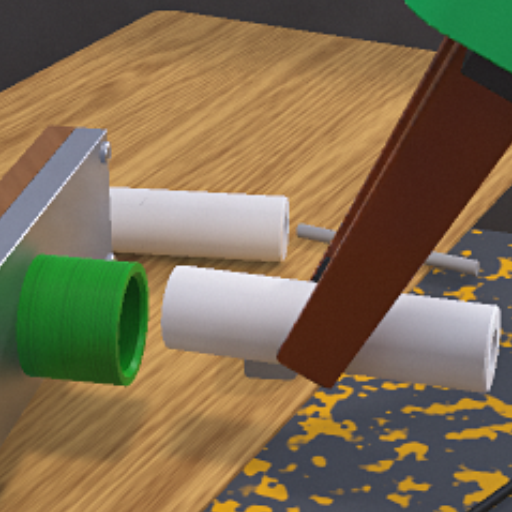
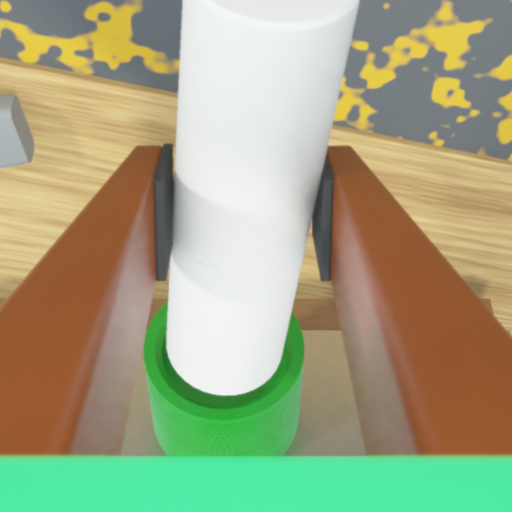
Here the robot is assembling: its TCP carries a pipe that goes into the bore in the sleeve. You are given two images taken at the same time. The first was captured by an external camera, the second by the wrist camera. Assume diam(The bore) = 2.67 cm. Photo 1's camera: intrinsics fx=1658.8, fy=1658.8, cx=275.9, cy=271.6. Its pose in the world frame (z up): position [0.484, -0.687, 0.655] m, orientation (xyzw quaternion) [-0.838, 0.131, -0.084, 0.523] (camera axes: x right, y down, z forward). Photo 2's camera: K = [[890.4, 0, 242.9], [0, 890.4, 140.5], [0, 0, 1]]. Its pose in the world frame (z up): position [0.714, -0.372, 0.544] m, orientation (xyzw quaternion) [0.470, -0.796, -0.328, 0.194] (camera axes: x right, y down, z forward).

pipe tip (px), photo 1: [175, 306]
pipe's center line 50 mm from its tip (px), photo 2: [247, 170]
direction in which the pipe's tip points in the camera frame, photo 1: [-0.96, -0.12, 0.25]
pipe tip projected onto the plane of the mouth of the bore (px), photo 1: [131, 302]
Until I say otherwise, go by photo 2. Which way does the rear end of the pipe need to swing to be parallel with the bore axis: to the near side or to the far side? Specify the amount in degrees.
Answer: 0 deg
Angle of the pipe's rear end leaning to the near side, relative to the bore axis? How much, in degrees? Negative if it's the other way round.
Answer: 0
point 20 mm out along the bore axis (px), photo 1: [203, 331]
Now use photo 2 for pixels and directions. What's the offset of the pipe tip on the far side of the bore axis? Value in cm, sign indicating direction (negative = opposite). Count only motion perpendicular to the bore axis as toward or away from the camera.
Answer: -0.7
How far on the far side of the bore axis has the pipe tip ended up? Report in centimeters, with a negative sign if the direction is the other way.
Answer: -0.7
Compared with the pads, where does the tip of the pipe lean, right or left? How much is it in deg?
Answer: left, 5 deg
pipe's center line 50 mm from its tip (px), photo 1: [353, 330]
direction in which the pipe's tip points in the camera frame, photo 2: [-0.09, 0.70, 0.70]
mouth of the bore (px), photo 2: [224, 345]
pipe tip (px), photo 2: [224, 342]
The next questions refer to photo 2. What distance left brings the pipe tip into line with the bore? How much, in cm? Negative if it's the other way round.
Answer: 0.0
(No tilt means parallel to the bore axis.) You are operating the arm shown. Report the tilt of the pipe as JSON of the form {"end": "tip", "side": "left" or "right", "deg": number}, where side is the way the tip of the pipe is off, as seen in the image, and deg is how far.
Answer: {"end": "tip", "side": "left", "deg": 5}
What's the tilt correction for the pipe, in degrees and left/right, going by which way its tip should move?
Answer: 5° right
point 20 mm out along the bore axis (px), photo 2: [222, 290]
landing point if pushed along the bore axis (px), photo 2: [225, 375]
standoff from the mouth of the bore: 1.2 cm
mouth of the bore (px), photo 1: [133, 324]
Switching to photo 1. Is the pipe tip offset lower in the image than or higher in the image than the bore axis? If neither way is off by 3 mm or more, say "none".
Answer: higher
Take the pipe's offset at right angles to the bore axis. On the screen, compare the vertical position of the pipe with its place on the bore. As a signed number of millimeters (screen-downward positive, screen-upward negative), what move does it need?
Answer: +6 mm
